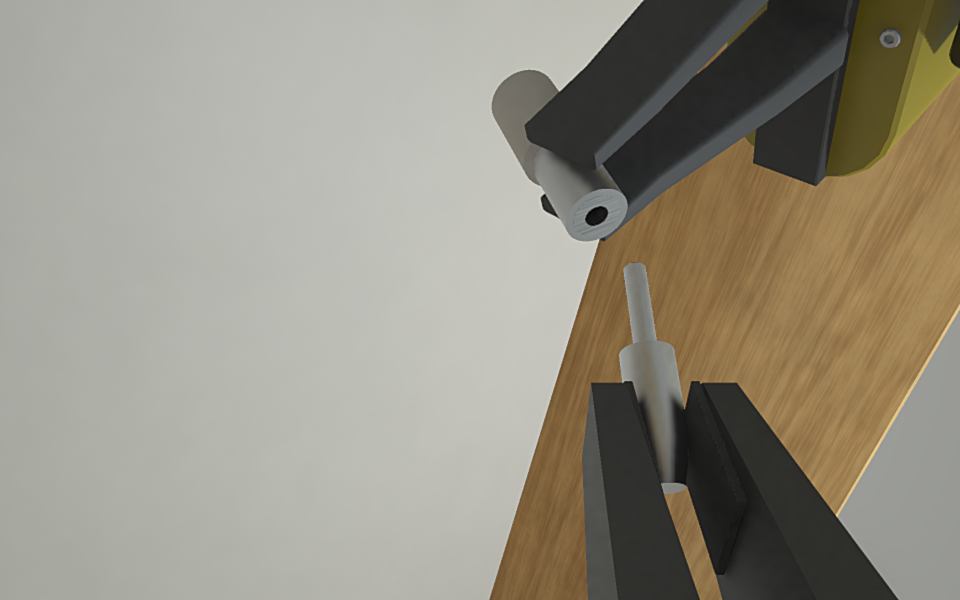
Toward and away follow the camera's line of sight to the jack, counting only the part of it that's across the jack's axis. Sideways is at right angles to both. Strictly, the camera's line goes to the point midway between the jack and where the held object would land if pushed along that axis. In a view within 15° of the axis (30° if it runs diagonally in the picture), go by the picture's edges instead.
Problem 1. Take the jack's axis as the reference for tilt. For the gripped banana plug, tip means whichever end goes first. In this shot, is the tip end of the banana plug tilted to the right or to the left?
It's tilted to the right.
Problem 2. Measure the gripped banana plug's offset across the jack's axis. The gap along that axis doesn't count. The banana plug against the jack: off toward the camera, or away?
away
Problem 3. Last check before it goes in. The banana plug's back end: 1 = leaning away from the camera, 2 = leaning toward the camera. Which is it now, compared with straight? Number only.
1
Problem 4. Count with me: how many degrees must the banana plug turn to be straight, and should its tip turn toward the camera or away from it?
2 degrees, away from the camera.
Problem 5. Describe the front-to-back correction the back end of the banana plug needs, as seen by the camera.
Leaning toward the camera
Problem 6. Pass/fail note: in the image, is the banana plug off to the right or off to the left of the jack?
Off to the right
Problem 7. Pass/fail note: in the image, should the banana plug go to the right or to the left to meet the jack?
To the left
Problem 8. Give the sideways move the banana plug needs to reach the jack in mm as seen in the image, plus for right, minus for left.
-0.8 mm
